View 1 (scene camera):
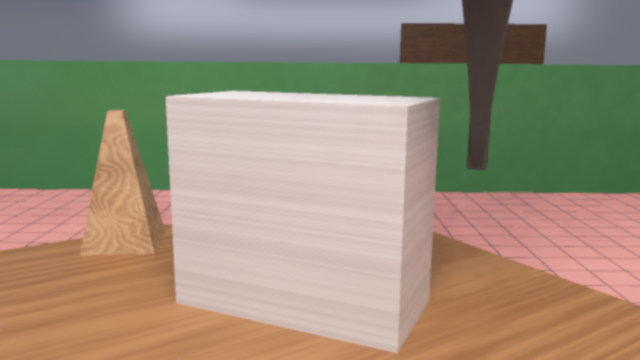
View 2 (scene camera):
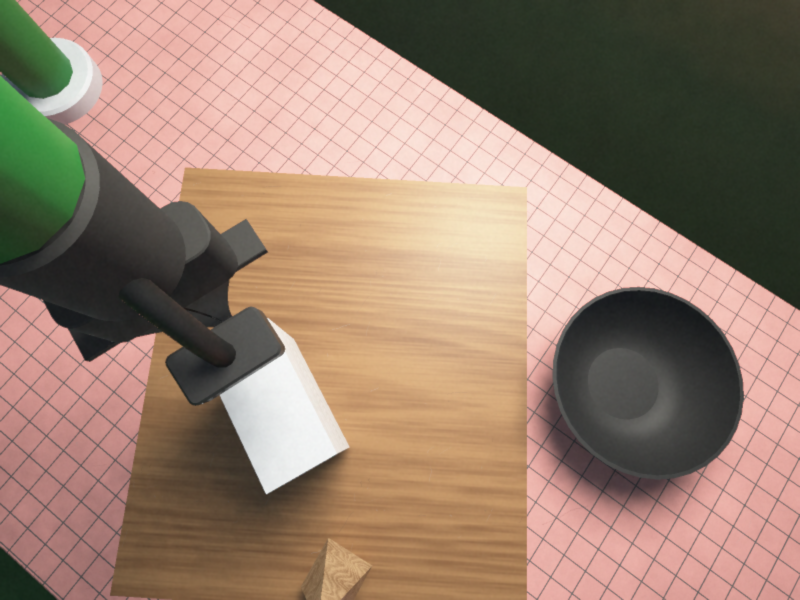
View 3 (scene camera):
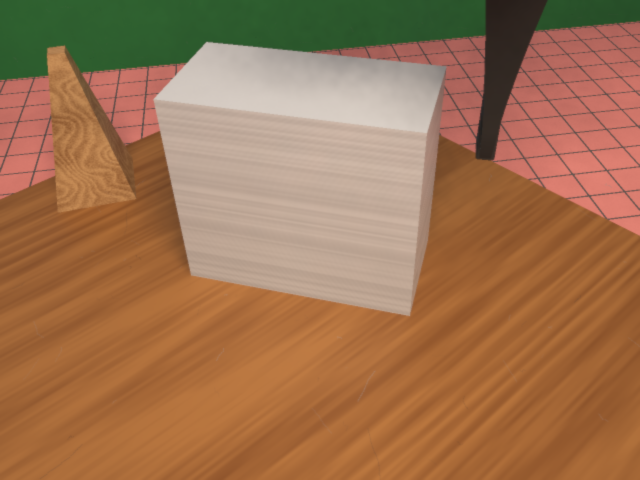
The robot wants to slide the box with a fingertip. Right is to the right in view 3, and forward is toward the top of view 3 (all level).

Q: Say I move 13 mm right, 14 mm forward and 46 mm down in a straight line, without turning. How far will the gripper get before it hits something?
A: All the way
